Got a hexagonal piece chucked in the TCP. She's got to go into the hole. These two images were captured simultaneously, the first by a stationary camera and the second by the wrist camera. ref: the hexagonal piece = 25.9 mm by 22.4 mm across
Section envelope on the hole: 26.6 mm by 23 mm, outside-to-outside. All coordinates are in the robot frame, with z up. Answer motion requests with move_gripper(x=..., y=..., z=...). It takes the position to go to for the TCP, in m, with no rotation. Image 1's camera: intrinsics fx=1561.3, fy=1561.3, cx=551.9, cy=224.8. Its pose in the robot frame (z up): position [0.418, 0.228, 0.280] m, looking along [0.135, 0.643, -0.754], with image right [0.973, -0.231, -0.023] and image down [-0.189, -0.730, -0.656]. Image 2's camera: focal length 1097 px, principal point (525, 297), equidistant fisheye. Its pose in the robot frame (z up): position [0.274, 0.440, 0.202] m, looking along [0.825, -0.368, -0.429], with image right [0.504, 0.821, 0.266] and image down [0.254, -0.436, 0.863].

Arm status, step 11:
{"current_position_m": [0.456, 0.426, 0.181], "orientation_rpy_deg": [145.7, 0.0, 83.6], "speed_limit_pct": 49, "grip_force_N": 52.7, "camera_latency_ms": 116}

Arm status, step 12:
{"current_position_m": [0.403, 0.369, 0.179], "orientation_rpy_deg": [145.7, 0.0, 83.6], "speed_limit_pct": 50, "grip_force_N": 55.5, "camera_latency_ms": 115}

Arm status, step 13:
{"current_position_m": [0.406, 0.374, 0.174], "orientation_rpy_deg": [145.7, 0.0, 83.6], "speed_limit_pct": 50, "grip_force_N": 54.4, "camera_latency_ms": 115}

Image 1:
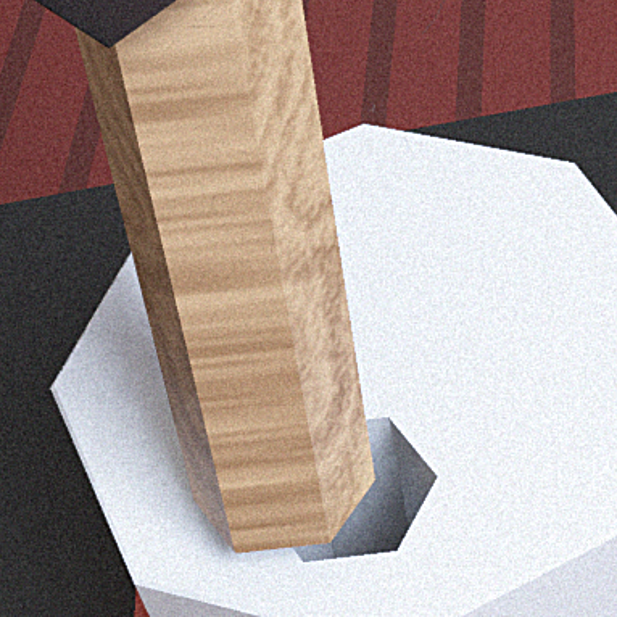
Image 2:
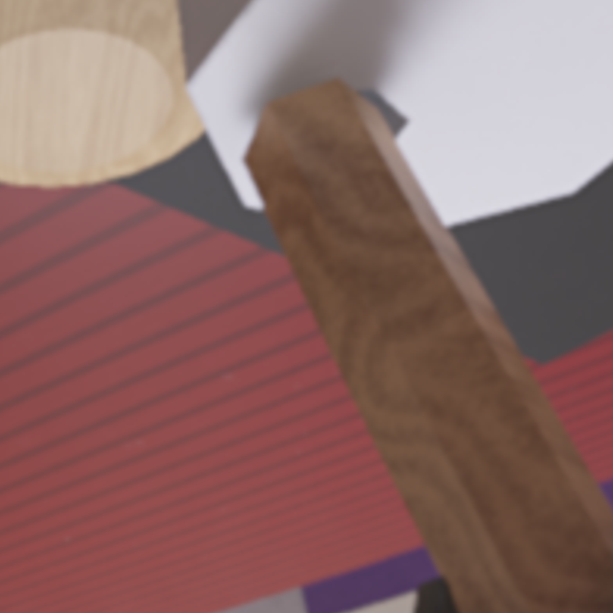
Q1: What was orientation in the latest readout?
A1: [145.7, 0.0, 83.6]

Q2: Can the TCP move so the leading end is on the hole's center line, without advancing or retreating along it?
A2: move_gripper(x=0.415, y=0.375, z=0.174)

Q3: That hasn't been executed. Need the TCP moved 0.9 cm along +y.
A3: move_gripper(x=0.406, y=0.383, z=0.174)

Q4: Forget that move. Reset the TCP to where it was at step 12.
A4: move_gripper(x=0.403, y=0.369, z=0.179)
